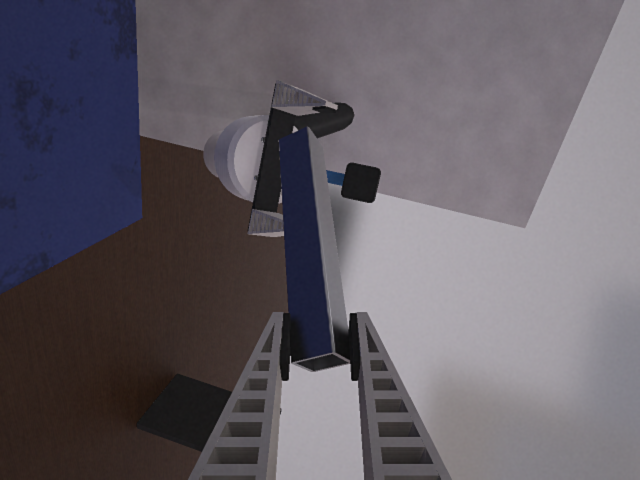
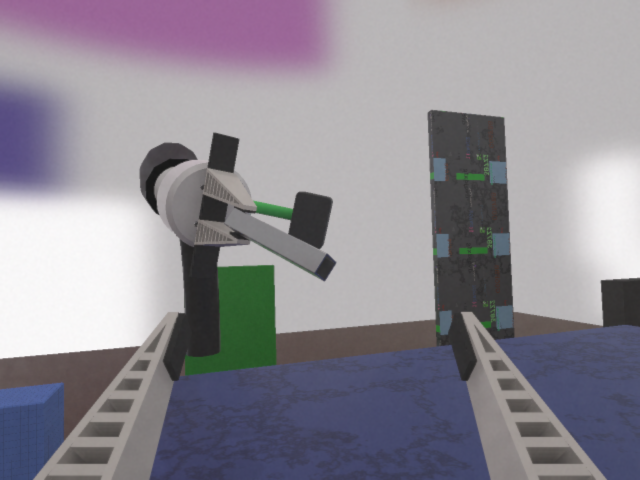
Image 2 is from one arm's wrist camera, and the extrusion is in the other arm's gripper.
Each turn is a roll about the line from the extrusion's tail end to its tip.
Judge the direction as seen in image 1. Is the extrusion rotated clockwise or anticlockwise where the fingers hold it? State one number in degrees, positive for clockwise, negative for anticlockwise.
-27

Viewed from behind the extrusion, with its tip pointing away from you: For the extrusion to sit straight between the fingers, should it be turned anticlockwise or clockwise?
Clockwise

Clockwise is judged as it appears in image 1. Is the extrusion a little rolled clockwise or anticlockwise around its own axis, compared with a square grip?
Anticlockwise

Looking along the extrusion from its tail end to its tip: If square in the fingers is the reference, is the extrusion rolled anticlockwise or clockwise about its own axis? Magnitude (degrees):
Anticlockwise, 27°
